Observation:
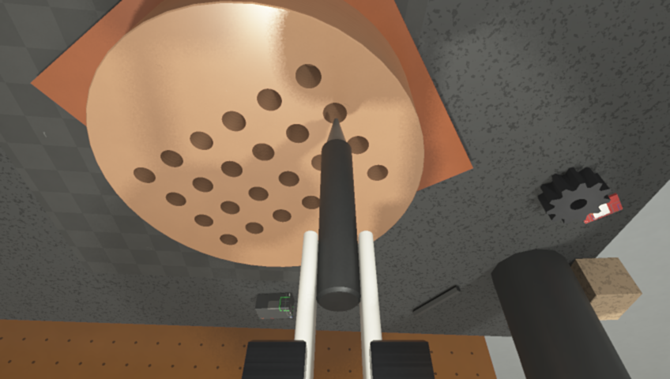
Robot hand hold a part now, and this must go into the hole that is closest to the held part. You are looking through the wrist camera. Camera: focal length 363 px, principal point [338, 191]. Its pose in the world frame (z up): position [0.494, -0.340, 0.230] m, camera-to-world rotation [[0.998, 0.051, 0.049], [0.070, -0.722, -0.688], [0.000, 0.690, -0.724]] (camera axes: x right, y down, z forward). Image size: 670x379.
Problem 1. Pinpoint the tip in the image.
[336, 120]
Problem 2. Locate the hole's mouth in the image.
[334, 113]
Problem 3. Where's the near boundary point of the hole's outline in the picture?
[335, 102]
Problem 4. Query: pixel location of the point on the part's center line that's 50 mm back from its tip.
[337, 183]
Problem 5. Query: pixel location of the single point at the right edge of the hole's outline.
[347, 113]
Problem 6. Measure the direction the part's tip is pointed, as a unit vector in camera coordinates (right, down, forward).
[-0.01, -0.69, 0.72]
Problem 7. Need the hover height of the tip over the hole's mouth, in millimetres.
6.1 mm
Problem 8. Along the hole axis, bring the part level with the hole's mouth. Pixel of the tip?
[336, 114]
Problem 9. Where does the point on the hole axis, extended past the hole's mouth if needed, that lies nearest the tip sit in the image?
[334, 119]
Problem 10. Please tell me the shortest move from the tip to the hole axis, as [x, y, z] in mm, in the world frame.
[-0.7, 0.3, 0.0]
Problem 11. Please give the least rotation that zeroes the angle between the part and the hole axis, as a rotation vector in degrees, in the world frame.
[0, -1, 0]
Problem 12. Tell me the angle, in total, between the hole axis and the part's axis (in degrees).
1°
